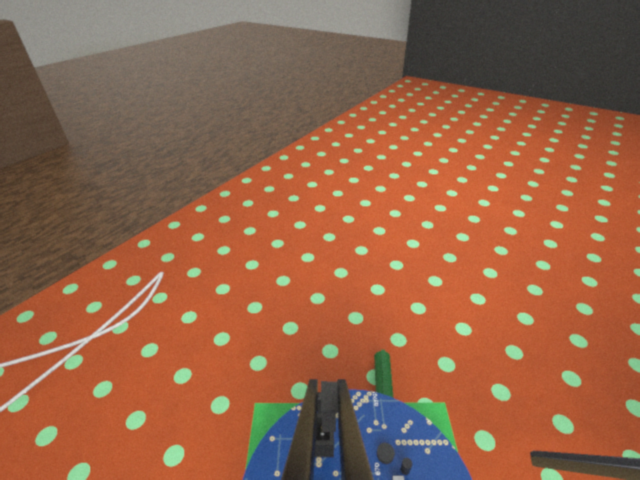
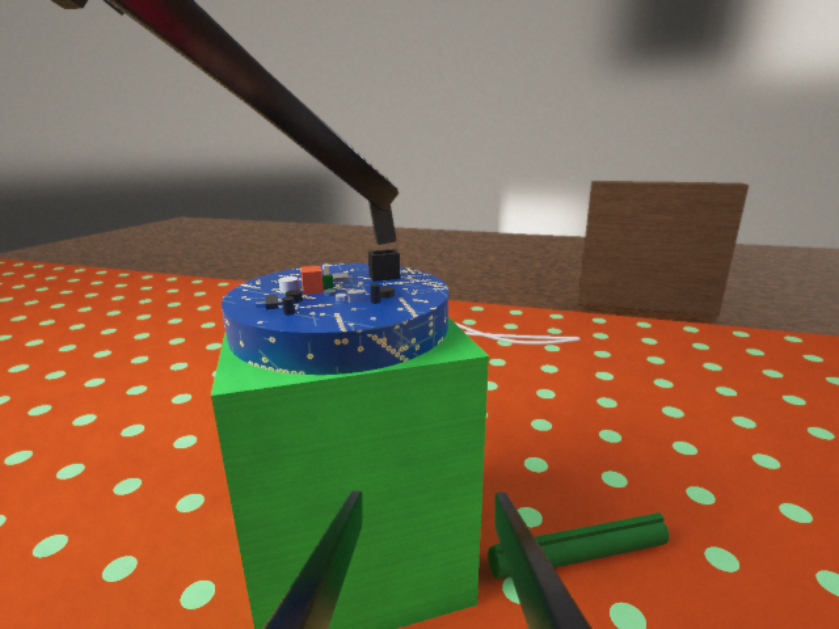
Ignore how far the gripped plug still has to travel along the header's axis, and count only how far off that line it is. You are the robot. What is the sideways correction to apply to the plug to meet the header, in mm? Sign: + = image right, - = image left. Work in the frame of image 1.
-3 mm

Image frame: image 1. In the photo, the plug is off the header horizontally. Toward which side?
The right side

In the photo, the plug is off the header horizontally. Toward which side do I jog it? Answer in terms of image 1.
The left side

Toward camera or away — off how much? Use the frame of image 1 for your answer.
1 mm away from the camera.

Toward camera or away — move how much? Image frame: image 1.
1 mm toward the camera.

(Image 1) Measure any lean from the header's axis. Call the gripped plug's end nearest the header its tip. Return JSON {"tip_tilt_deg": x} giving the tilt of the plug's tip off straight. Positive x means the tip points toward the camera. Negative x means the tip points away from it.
{"tip_tilt_deg": -8.2}

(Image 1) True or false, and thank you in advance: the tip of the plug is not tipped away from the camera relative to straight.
False
